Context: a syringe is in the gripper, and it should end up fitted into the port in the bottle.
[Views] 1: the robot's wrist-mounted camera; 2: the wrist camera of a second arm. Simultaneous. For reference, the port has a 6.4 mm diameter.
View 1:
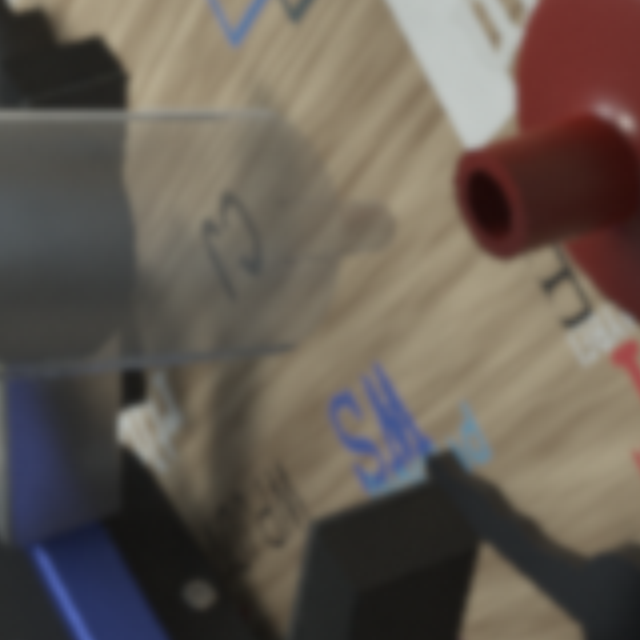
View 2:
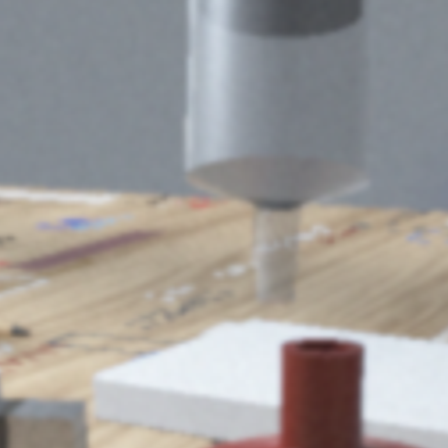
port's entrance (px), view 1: [488, 205]
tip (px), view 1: [378, 226]
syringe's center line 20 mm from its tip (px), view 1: [198, 235]
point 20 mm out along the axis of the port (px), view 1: [282, 272]
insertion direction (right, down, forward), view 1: [0.93, -0.26, 0.26]
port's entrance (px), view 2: [322, 346]
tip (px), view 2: [275, 301]
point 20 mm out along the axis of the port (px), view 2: [325, 171]
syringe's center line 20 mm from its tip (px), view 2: [279, 124]
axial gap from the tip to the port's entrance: 6.2 mm
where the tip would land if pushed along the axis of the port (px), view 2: [274, 356]
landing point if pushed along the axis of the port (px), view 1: [439, 206]
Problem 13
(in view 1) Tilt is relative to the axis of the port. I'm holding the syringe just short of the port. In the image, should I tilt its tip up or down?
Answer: Up
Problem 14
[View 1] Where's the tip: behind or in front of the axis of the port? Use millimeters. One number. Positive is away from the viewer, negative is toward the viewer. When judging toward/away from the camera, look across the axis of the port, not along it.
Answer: 7.7
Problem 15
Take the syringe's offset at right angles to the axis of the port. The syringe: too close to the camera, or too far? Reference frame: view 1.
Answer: Too far
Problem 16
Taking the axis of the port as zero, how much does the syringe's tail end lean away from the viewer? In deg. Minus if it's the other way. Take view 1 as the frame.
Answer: -17
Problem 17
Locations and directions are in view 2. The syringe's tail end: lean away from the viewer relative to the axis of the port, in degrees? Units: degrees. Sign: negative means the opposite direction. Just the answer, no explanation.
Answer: 20
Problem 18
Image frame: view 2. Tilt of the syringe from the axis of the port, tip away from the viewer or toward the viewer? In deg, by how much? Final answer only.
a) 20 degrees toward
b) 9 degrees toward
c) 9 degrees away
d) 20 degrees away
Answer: a
